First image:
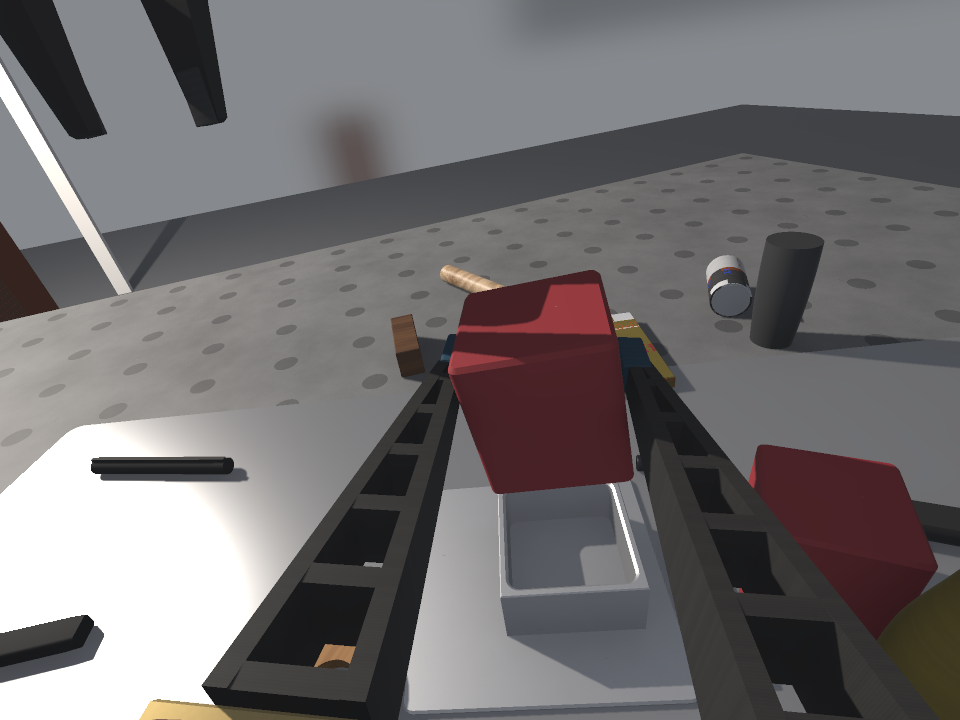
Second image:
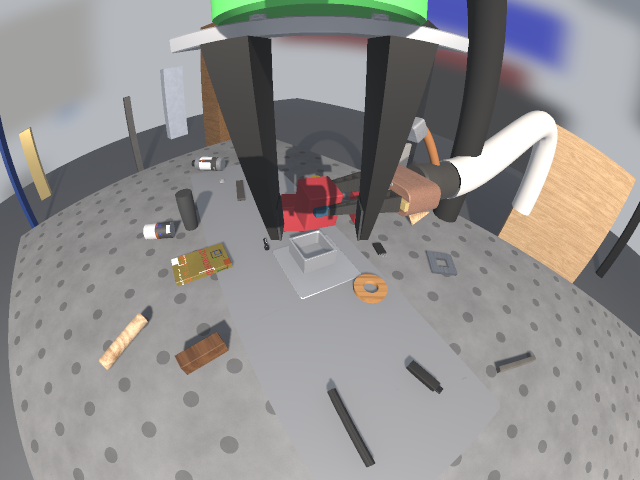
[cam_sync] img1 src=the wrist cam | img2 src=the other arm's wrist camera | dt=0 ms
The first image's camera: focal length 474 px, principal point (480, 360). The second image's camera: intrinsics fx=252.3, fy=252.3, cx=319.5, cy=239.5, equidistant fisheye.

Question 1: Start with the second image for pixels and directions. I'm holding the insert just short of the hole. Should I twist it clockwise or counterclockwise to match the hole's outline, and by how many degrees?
Counterclockwise, 5 degrees.
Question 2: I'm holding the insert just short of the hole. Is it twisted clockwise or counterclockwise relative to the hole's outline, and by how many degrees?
Clockwise, 5 degrees.
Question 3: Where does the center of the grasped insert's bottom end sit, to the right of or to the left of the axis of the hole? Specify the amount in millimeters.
left, 0.7 mm
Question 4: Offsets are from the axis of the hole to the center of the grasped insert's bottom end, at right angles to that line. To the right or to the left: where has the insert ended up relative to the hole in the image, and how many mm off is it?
To the left, 0.7 mm
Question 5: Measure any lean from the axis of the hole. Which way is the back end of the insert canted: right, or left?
It's canted right.
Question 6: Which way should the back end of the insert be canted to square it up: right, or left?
It should be canted left.
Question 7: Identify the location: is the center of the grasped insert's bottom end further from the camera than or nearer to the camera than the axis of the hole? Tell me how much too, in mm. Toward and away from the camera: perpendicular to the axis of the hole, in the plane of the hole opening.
nearer, 0.9 mm
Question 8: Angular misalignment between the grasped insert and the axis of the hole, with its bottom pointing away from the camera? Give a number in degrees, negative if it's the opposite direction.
6
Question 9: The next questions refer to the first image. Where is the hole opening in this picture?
(564, 529)
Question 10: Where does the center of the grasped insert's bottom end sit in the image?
(558, 439)
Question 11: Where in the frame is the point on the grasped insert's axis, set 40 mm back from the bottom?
(534, 335)
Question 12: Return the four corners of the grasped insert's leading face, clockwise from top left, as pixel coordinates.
(502, 407), (612, 392), (630, 480), (496, 493)
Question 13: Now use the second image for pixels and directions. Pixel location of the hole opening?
(312, 244)
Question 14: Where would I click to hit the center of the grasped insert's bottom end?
(314, 217)
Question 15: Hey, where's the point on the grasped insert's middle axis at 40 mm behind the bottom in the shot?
(319, 191)
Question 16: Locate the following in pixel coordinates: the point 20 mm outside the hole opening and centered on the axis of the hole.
(313, 232)
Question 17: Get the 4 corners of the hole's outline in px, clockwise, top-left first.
(291, 238), (318, 231), (334, 249), (305, 258)
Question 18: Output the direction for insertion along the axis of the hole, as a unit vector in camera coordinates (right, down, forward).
[-0.08, 0.77, 0.64]
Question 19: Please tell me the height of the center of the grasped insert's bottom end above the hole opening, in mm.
43.9 mm
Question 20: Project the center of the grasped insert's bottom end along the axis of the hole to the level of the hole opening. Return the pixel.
(312, 244)
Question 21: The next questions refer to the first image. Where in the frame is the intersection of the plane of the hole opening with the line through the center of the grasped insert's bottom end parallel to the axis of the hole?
(562, 527)
